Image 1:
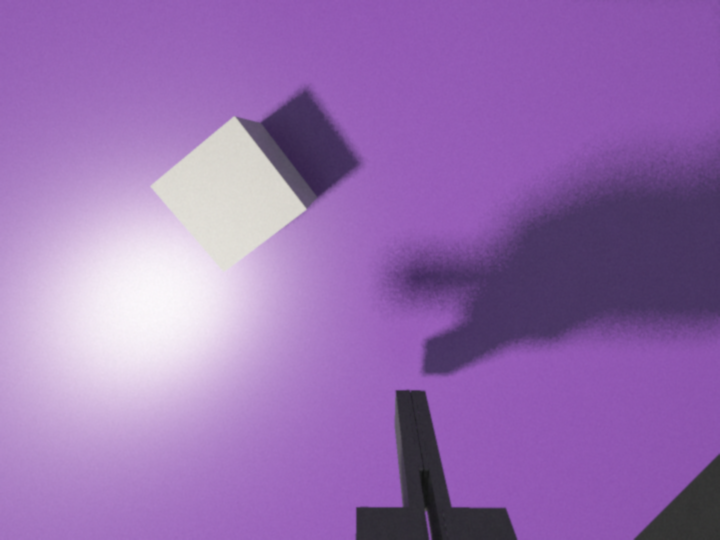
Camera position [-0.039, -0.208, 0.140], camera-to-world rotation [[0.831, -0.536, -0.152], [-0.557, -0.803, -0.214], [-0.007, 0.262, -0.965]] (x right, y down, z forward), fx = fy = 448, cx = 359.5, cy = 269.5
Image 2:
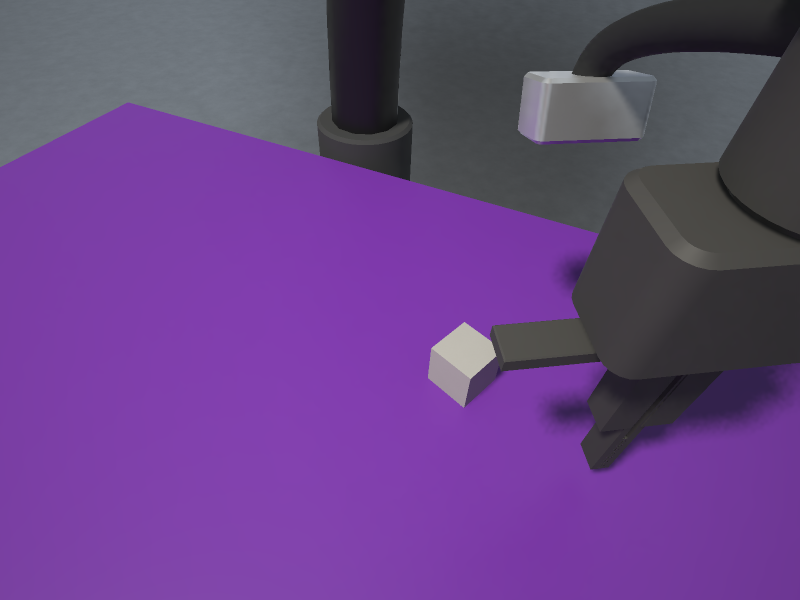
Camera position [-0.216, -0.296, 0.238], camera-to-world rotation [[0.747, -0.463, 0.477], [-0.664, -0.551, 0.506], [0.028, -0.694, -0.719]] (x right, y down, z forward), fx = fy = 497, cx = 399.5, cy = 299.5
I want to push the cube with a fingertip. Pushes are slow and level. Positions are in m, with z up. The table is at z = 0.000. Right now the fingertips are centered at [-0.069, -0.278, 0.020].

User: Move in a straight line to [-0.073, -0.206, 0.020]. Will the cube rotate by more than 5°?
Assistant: No
